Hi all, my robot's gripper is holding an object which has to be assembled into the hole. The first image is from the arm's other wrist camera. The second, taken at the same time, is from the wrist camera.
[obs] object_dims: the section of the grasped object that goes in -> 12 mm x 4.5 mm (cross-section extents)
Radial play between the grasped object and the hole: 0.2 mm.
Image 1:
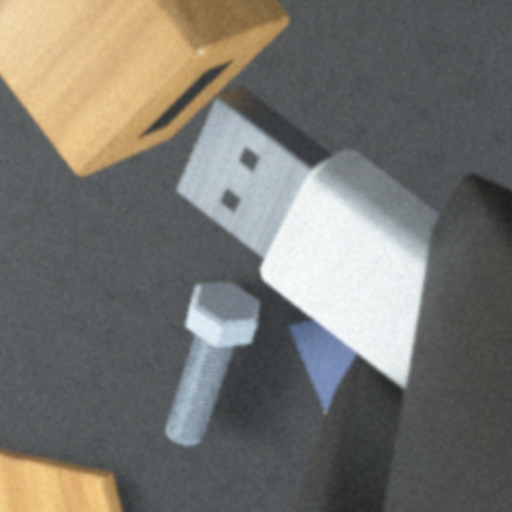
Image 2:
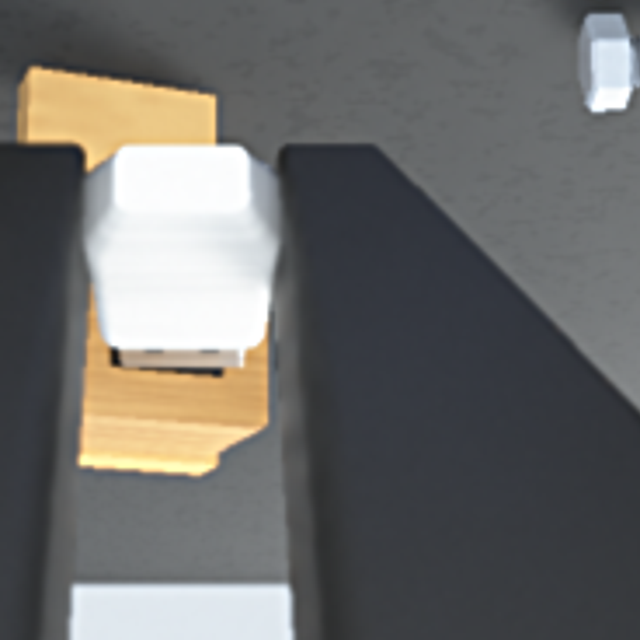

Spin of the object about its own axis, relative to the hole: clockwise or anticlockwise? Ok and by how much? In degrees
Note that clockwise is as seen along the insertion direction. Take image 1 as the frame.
0 degrees
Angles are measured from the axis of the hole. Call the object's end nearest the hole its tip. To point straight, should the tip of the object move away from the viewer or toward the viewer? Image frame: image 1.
toward
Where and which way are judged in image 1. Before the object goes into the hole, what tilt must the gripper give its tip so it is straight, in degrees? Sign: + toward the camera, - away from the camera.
+12°
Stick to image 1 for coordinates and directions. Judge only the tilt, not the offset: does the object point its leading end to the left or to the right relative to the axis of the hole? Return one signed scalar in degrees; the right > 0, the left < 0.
-16
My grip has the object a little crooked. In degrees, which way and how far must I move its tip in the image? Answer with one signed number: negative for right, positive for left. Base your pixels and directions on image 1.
-16°
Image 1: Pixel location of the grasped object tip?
(207, 137)
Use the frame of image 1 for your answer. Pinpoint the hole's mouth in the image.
(185, 99)
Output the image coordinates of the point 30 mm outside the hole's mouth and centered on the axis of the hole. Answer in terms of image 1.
(367, 346)
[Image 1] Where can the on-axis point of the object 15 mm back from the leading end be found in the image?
(327, 230)
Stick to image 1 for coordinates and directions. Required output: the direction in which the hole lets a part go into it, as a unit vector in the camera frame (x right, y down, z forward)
[-0.58, -0.80, -0.12]
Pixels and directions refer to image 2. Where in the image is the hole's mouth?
(168, 349)
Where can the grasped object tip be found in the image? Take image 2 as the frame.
(181, 345)
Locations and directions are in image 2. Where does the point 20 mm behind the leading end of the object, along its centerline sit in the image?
(181, 277)
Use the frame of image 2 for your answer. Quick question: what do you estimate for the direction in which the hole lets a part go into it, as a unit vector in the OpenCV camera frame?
[-0.34, 0.30, 0.89]
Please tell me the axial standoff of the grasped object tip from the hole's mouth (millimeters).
4
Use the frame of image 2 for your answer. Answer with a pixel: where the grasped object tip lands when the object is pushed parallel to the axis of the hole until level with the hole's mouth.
(167, 355)
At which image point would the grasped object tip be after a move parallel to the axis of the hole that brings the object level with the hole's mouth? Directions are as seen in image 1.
(180, 101)
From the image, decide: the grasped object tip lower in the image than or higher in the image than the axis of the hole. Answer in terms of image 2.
lower
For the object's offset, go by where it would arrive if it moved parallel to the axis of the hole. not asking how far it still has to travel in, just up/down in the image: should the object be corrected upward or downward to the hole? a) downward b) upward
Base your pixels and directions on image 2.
b
